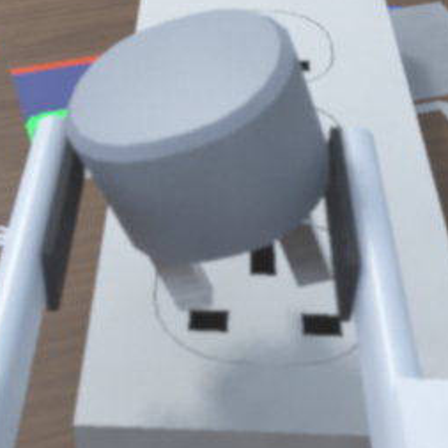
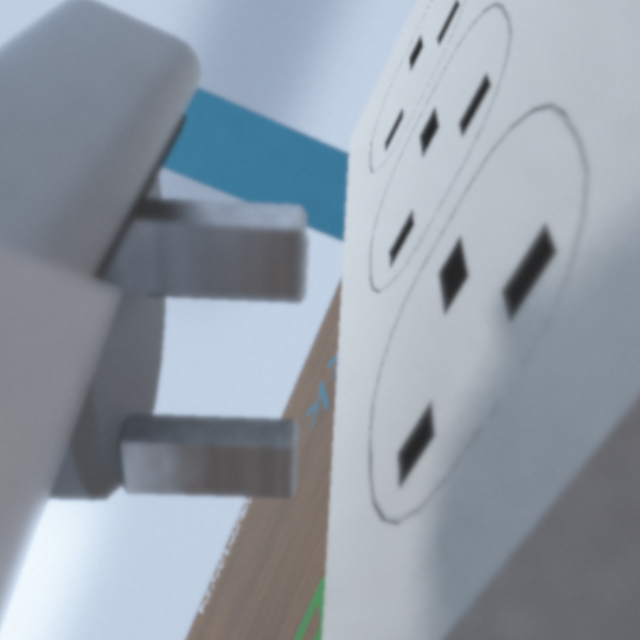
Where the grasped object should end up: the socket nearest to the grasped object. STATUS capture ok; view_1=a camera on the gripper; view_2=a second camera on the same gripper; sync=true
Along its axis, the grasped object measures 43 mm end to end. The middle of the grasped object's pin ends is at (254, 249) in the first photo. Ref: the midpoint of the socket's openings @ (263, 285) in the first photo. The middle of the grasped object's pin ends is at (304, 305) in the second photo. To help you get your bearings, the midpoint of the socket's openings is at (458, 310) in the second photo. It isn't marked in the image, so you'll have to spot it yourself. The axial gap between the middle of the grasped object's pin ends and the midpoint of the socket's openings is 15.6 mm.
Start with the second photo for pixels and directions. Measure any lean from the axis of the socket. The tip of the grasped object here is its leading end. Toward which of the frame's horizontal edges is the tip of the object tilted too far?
Toward the top edge

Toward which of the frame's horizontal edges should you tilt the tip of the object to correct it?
Toward the bottom edge

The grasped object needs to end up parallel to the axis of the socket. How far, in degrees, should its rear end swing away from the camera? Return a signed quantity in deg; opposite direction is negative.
-9.0
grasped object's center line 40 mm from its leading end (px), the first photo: (179, 87)
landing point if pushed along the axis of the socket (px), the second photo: (449, 361)
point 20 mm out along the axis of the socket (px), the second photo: (279, 237)
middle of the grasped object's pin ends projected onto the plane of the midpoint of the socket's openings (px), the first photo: (249, 305)

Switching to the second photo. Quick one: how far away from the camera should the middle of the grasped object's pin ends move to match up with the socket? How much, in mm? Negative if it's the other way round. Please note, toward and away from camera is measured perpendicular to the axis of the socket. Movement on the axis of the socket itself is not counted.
3.1

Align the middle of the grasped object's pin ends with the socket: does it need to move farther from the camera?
yes

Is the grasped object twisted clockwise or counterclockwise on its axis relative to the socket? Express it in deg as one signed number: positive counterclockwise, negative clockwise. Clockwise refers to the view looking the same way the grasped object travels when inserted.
0.0
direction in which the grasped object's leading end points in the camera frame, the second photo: [1.00, 0.04, 0.06]

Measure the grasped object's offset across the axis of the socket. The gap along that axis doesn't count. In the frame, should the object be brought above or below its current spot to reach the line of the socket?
Above
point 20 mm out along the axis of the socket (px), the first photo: (271, 213)
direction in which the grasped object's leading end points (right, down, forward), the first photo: [0.33, 0.72, 0.61]
